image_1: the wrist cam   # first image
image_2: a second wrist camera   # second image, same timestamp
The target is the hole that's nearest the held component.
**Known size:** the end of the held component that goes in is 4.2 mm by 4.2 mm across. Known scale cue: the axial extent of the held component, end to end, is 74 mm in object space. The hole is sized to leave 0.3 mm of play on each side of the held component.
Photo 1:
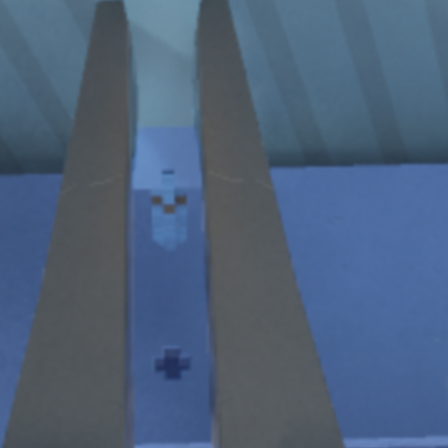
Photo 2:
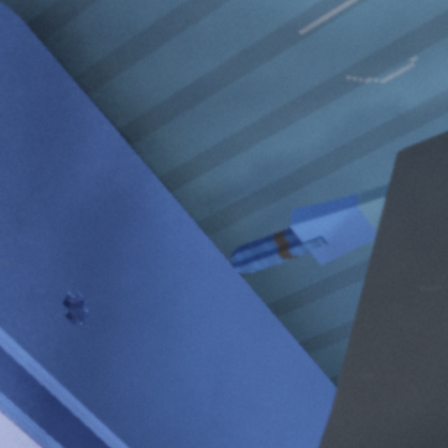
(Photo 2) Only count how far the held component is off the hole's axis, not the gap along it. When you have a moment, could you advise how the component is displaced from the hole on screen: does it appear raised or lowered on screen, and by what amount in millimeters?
Raised, 1.9 mm

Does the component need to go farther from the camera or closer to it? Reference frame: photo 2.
Closer to the camera, by 2.4 mm.

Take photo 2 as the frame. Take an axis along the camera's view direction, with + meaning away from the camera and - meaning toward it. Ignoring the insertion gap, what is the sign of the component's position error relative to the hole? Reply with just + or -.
+

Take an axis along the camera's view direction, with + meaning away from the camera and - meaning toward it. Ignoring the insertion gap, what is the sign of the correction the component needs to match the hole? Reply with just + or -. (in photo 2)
-

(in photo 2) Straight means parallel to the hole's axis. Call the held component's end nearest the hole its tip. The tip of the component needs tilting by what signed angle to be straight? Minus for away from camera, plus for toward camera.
-8°

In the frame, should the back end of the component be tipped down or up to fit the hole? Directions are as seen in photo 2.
down

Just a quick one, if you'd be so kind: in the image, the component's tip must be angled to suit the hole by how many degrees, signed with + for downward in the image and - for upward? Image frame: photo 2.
-7°

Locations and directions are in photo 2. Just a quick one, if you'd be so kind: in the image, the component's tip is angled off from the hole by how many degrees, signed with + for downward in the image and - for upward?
+7°
